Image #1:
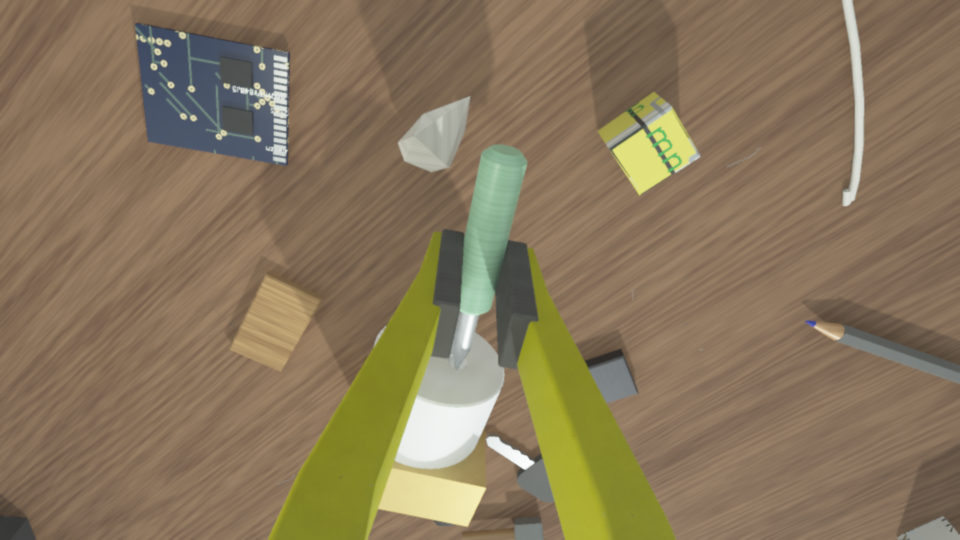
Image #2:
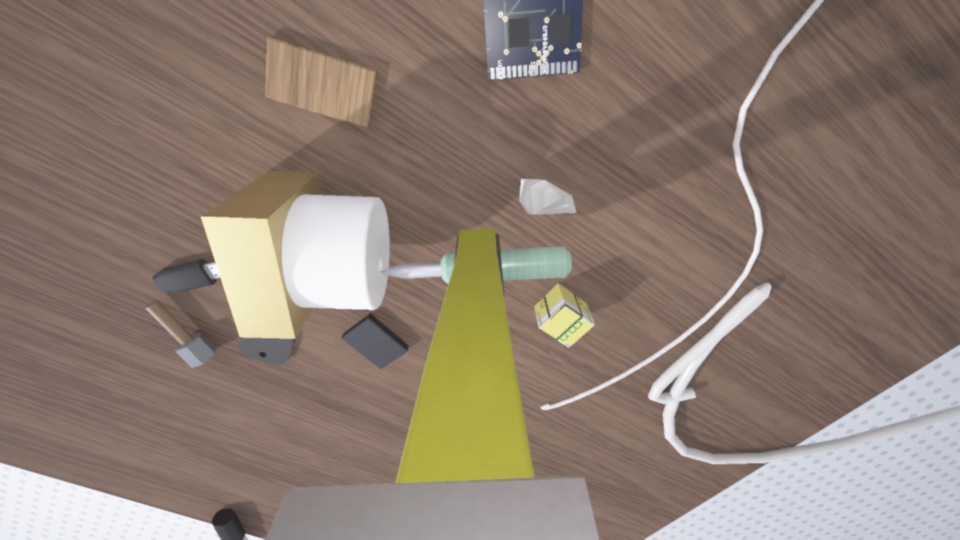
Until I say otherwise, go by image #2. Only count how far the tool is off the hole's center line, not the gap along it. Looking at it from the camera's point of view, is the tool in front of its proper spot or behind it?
front

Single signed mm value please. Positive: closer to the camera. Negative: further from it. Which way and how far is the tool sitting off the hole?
5.1

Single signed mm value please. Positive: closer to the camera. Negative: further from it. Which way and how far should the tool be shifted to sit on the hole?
-5.1

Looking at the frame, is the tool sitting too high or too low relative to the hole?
Too low

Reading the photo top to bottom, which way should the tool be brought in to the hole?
Toward the top

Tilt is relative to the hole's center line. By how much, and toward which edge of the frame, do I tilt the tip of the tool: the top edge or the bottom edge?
5° toward the top edge

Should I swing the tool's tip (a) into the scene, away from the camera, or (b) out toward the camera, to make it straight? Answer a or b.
b

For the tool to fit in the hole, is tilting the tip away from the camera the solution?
No

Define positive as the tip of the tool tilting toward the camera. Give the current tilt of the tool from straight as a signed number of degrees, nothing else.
-4
